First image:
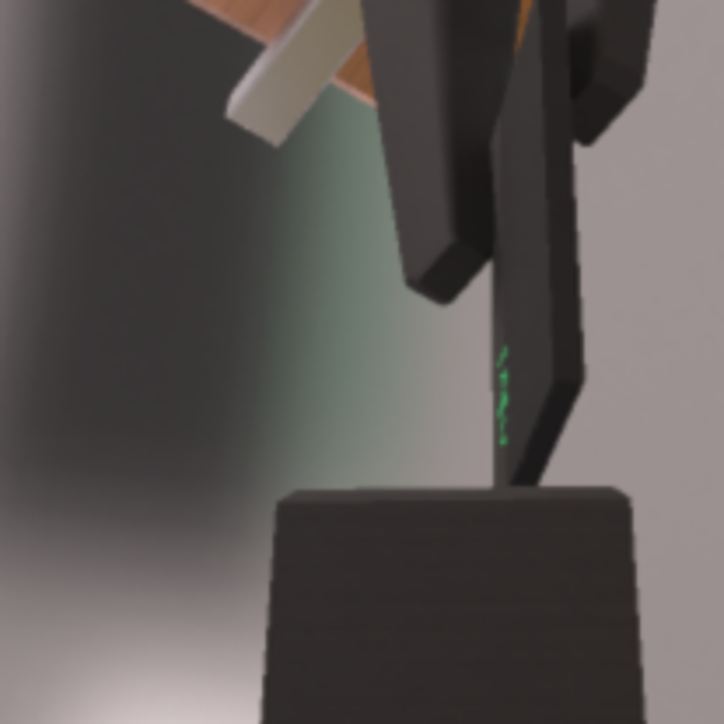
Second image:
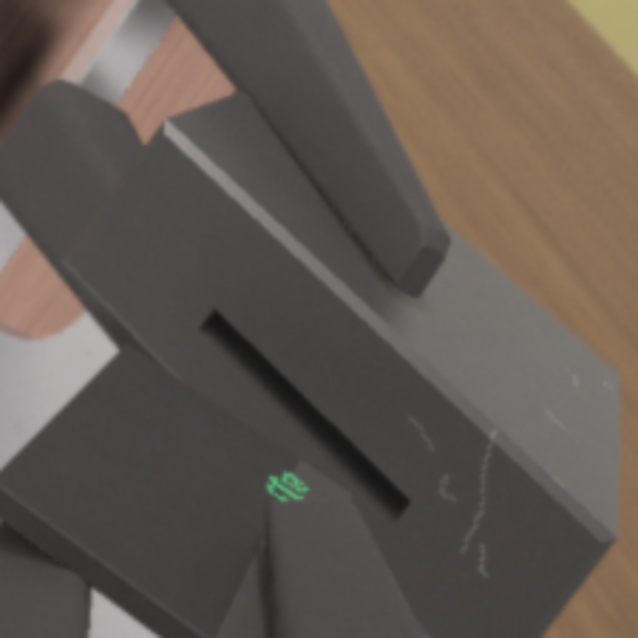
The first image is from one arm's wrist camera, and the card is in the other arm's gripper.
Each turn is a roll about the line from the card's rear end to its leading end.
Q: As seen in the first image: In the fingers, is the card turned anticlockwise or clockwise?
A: Anticlockwise
